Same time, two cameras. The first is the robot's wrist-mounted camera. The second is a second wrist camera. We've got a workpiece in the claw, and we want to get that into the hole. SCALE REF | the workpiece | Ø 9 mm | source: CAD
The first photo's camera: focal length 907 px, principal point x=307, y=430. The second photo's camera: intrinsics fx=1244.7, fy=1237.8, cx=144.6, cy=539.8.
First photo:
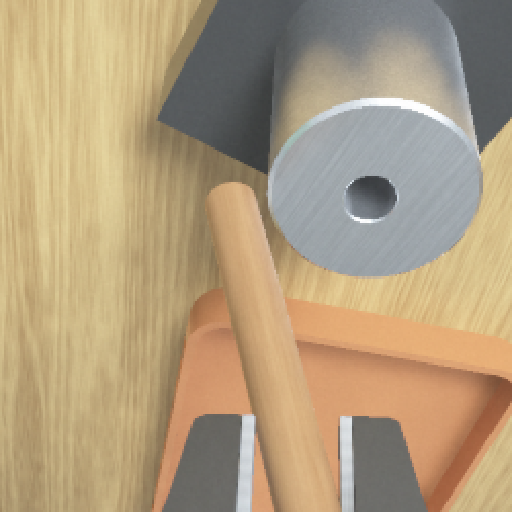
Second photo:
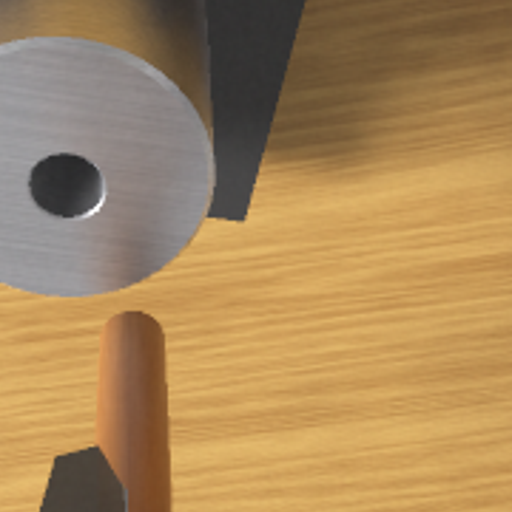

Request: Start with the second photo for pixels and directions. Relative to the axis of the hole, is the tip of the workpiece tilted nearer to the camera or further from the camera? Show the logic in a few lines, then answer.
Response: Tip at x=132, y=340
30 mm back along its center line: x=132, y=458
If it were straight, that would be at x=129, y=504
The difference has a component of 40.5 px nearer to the camera
At about 5.52 px/mm, that's 40.5 / 5.52 = 7.3 mm
Its back end leans asin(7.3 / 30) = 14° that way, so its tip points further from the camera
Final answer: Further

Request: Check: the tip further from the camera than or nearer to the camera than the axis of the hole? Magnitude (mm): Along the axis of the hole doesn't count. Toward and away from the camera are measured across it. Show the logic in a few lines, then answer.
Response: The second photo: tip at x=132, y=340, hole at x=66, y=187
The first photo: tip at x=230, y=203, hole at x=370, y=199
Let g be the gap along the axis, d the offset away from the second photo's camera, and s the offset to the right in the second photo
s ≈ 9.4 mm
In the second photo it looks 19.3 mm out along the axis: 0.58 g + 0.82 d - 0.04 s = 19.3
In the first photo it looks -1.4 mm out along the axis: 0.6 g - 0.41 d + 0.69 s = -1.4
Solving: g = 2.2 mm, d = 22.4 mm
Final answer: 22.4 mm further

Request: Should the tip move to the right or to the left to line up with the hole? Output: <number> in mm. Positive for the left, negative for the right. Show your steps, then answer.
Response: Tip at x=132, y=340, hole at x=66, y=187
Gap along the axis ≈ 2.4 mm
Pushed straight in, it lands at x=132, y=328
Its miss has a component of 71.9 px to the right
Scale that way ≈ 7.61 px/mm
Offset = 71.9 / 7.61 = 9.4 mm
Final answer: 9.4
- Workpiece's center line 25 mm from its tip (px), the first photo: x=257, y=311
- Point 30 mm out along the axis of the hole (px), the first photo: x=378, y=319
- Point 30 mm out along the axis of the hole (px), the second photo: x=54, y=351
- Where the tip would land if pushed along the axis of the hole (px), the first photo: x=231, y=194

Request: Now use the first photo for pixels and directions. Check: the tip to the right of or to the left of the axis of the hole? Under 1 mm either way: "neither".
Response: Left

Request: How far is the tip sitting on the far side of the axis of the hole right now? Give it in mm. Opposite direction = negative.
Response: -0.5
